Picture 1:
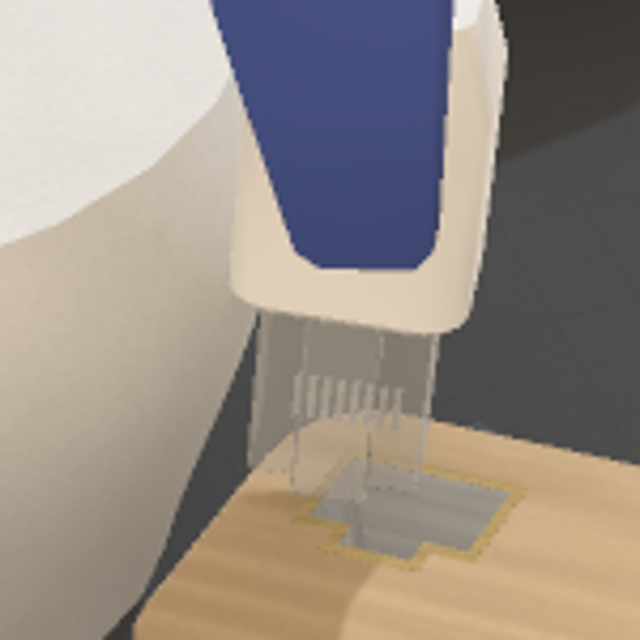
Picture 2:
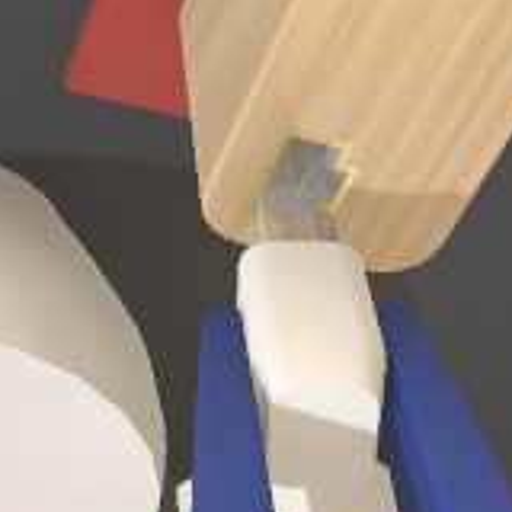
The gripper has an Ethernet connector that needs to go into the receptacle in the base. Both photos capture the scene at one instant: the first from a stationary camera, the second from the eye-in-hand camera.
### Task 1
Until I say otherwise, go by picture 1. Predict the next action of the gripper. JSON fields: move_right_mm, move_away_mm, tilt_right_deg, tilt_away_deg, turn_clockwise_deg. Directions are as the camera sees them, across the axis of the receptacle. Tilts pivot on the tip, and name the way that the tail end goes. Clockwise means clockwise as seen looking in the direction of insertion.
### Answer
{"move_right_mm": 4.6, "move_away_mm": -2.6, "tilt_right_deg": -11, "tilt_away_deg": 0, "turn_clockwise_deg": 18}
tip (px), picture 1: [337, 455]
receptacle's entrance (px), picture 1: [410, 504]
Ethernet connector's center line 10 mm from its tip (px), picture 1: [349, 335]
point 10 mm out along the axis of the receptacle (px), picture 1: [397, 387]
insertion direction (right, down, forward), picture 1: [0.04, 0.77, 0.64]
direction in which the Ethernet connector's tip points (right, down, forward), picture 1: [-0.14, 0.78, 0.61]
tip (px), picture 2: [284, 226]
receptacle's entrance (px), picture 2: [296, 178]
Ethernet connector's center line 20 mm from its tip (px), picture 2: [302, 327]
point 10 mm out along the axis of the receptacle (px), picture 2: [309, 235]
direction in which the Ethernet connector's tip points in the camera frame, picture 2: [0.03, -0.42, 0.91]
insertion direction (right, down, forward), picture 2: [-0.02, -0.58, 0.82]
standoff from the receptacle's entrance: 2.9 mm
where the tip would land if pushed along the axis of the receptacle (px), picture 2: [280, 210]
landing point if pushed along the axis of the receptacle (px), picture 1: [341, 489]
